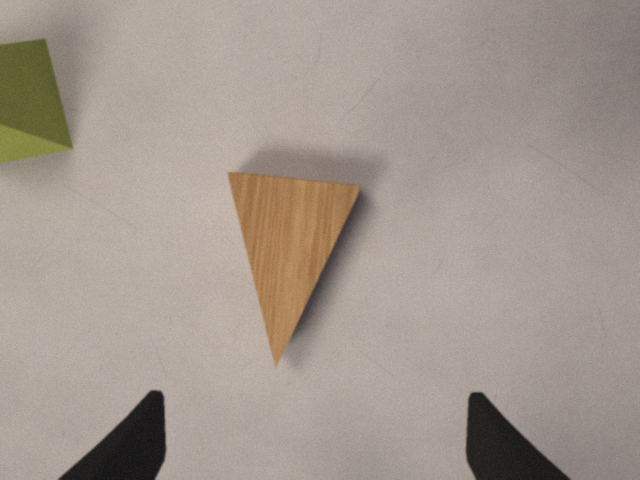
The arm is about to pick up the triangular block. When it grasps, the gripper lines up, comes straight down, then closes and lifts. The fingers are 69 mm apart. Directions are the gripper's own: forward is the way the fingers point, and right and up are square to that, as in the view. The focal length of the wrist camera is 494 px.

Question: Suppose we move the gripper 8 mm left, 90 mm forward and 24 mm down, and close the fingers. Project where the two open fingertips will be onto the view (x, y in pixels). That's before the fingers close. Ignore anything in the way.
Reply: (214, 368) and (380, 368)

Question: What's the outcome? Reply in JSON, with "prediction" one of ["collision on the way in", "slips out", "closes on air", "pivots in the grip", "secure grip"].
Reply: {"prediction": "secure grip"}
